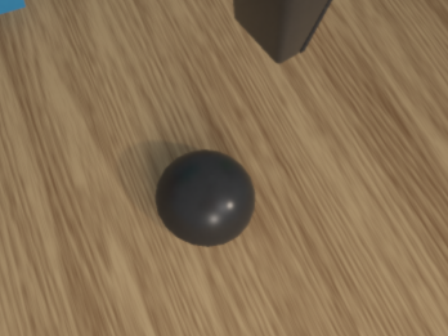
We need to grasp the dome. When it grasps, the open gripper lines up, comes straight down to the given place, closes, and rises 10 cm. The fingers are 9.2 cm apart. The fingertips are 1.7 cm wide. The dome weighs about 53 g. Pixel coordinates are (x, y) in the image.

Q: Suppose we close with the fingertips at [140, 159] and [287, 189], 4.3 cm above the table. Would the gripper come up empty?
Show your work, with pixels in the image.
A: Way in: clear.
Between the pads: nothing. They close 0.8 cm short of it.
Answer: Yes
